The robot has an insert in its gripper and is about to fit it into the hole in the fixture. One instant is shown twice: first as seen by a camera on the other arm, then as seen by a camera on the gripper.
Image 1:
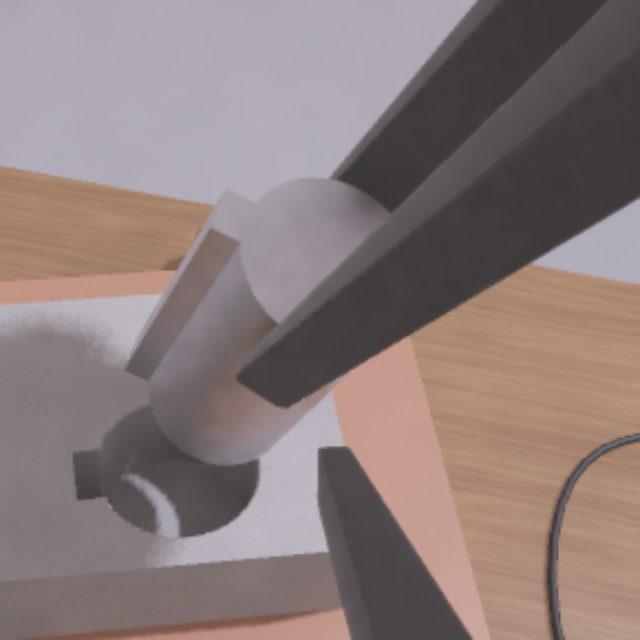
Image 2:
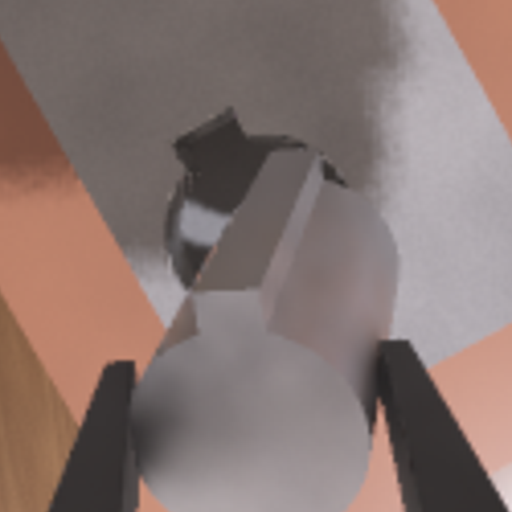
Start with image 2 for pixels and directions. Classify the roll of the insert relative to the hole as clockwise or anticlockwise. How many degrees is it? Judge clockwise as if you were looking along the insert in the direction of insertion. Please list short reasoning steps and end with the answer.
Across its tip, its midline runs from [219, 270] to [398, 261]
Matched to the hole, that would run from [232, 304] to [387, 225]
So it's rolled about 25° clockwise
So: 25 deg clockwise
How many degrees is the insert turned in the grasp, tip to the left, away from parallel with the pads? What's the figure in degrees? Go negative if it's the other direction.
-11
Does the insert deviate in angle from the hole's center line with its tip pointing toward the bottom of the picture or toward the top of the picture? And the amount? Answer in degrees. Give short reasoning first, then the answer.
Tip at [308, 265]
30 mm back along its center line: [274, 360]
If it were straight, that would be at [305, 283]
The difference has a component of 79.3 px toward the bottom of the picture
At about 8.75 px/mm, that's 79.3 / 8.75 = 9.1 mm
Its back end leans asin(9.1 / 30) = 18° that way, so its tip points toward the top of the picture
So: 18 deg up
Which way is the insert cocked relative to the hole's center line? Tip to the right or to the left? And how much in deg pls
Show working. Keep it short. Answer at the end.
Tip at [308, 265]
30 mm back along its center line: [274, 360]
If it were straight, that would be at [305, 283]
The difference has a component of 31.1 px to the left
At about 8.82 px/mm, that's 31.1 / 8.82 = 3.5 mm
Its back end leans asin(3.5 / 30) = 7° that way, so its tip points to the right
So: 7 deg right
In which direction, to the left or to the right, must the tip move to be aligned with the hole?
left
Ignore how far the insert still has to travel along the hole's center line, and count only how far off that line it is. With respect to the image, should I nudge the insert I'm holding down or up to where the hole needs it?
up
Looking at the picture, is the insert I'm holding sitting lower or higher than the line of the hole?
lower
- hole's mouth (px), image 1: [178, 465]
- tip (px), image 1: [219, 394]
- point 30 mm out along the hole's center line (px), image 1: [185, 363]
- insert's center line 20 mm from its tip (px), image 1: [258, 347]
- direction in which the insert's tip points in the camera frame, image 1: [-0.28, 0.26, 0.92]
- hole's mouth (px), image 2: [261, 231]
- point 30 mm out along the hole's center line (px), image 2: [250, 240]
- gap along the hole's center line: 15.0 mm
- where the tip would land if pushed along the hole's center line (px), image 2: [308, 259]
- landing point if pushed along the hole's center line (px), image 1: [214, 443]
